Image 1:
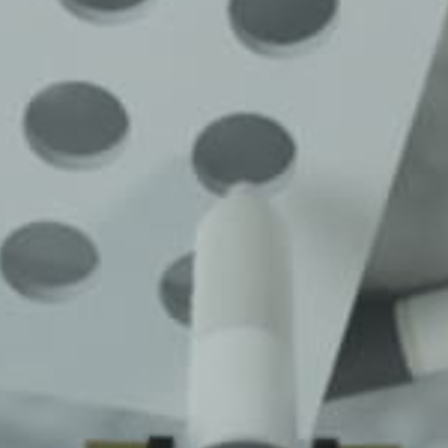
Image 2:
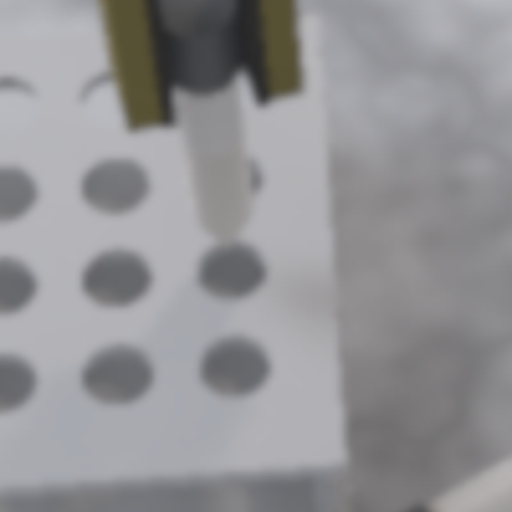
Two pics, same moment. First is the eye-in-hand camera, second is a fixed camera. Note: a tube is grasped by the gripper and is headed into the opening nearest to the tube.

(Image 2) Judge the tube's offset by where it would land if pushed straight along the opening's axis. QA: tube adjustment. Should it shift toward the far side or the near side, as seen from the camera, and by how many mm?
Near side, 0.6 mm
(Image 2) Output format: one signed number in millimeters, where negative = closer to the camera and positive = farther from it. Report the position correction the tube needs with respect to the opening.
-0.6
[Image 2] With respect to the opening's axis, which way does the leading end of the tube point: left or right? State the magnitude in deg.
0°
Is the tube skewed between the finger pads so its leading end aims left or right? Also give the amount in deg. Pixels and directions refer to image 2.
0°
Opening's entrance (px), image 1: (244, 158)
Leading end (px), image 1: (244, 191)
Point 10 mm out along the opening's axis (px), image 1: (244, 214)
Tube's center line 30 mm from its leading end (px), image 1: (243, 384)
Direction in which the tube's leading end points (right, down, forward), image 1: [0.02, -0.60, 0.80]
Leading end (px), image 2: (227, 241)
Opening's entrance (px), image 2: (231, 270)
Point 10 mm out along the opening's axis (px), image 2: (226, 232)
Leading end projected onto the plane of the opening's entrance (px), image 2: (230, 267)
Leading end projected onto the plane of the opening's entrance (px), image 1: (244, 152)
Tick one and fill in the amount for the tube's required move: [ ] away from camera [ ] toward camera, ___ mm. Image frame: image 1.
Away from camera, 0.7 mm
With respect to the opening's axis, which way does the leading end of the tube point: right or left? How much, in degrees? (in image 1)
0°
